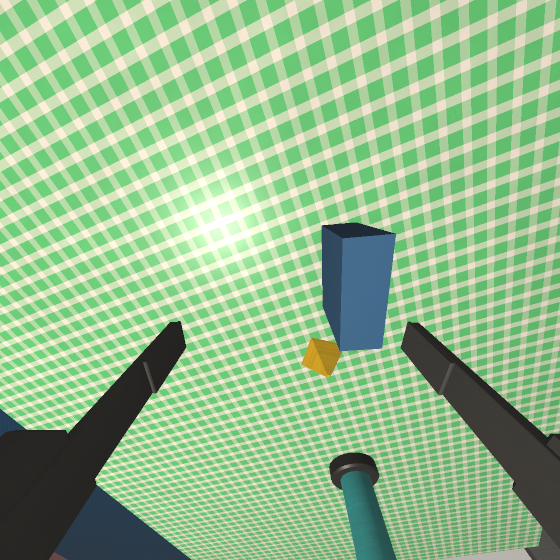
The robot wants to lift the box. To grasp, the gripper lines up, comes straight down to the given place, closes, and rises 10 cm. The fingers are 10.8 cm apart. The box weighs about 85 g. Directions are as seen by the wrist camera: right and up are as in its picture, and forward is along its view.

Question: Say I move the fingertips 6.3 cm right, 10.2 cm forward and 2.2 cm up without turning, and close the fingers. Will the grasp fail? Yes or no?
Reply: No

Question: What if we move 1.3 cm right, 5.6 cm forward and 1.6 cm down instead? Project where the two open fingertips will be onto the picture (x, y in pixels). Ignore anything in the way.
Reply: (234, 336) and (375, 336)

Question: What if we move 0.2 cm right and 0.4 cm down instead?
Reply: (188, 343) and (407, 343)

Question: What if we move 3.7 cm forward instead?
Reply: (210, 319) and (369, 319)

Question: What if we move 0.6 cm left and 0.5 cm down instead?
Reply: (172, 345) and (392, 345)

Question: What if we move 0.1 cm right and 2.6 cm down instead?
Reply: (186, 386) and (405, 387)

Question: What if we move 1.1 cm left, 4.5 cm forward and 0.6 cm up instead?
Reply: (199, 308) and (349, 308)

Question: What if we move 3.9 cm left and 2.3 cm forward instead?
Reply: (138, 324) and (315, 324)
